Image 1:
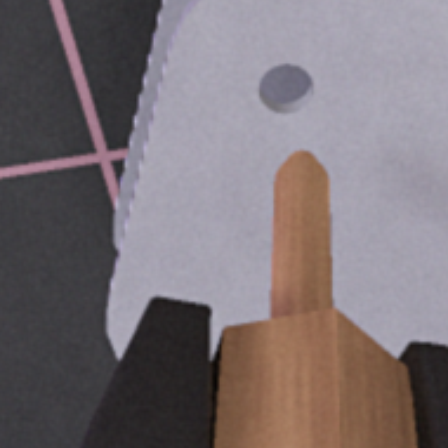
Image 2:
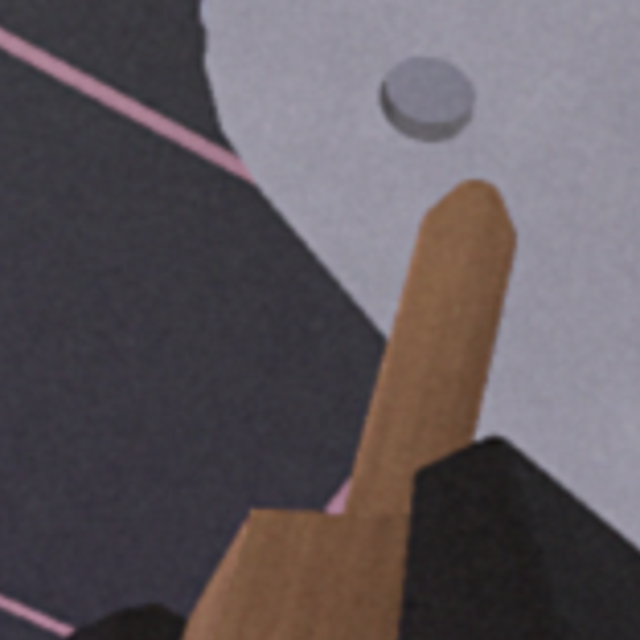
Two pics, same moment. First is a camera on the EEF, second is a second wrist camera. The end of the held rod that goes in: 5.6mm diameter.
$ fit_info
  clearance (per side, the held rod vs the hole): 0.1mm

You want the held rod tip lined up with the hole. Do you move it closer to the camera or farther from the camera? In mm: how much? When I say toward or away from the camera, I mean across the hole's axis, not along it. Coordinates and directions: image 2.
0.9 mm closer

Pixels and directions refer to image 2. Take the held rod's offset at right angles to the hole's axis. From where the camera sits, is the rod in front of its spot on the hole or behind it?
behind

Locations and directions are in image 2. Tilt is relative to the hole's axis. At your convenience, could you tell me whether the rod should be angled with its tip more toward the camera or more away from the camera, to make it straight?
Away

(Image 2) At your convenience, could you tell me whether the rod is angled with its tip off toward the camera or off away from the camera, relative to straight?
Toward

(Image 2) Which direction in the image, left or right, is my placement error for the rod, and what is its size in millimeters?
Right, 4.0 mm

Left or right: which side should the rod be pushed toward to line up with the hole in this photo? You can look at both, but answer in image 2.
left

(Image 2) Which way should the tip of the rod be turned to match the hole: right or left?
Left
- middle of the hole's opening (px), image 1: [286, 89]
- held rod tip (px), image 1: [301, 162]
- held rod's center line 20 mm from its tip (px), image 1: [301, 289]
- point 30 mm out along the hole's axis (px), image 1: [308, 270]
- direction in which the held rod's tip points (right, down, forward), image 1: [0.01, -0.72, 0.70]
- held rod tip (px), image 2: [477, 200]
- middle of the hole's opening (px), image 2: [427, 100]
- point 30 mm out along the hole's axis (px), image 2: [350, 429]
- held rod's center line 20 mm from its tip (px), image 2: [417, 444]
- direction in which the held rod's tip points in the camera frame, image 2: [0.19, -0.77, 0.61]
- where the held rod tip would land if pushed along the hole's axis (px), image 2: [491, 126]
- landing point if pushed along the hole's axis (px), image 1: [296, 122]

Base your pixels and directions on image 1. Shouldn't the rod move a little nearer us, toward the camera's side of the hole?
Yes

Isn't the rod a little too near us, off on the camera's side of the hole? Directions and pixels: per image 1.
No

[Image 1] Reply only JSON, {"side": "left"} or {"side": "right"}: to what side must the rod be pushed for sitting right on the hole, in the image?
{"side": "left"}

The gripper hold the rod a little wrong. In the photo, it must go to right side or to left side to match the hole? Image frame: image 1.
Left side
